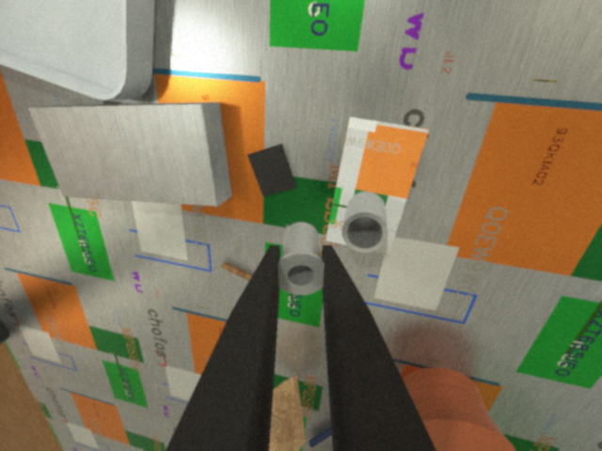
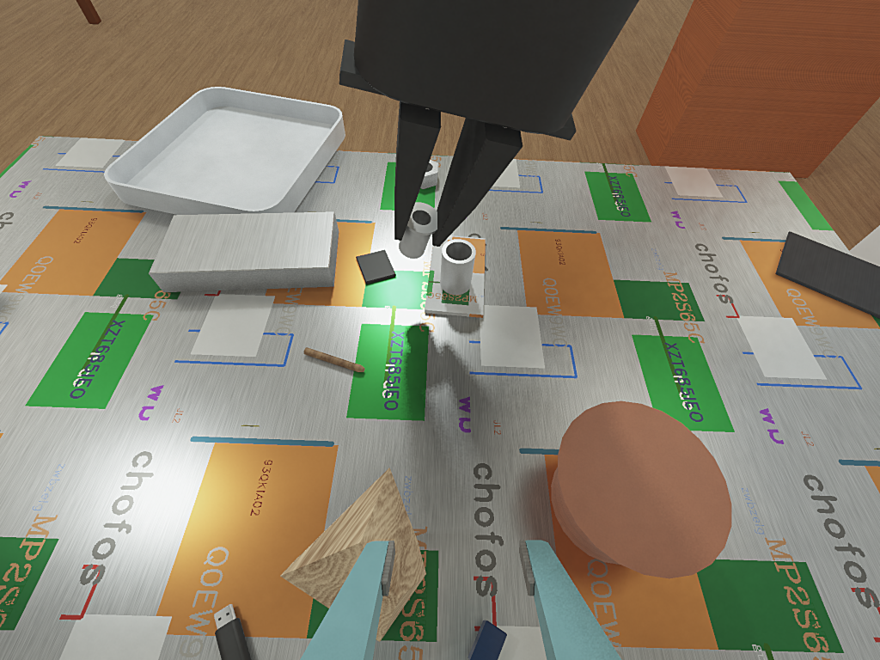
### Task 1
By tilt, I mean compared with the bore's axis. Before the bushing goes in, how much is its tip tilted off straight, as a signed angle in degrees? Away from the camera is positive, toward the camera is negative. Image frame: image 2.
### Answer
+7°
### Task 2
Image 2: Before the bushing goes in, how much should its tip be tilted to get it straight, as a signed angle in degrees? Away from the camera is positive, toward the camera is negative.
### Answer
-7°
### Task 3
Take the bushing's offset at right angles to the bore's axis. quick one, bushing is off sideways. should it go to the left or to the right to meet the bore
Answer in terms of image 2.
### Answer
to the right
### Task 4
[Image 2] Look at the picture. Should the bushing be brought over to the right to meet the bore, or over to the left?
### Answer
right
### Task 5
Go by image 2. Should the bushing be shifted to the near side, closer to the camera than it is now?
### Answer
No
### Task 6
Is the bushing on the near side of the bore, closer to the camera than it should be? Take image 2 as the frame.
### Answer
Yes
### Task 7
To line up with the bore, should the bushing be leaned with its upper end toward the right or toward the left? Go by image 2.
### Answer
Its upper end should be leaned toward the left.
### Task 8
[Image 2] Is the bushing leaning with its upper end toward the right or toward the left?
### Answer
Its upper end is leaning toward the right.
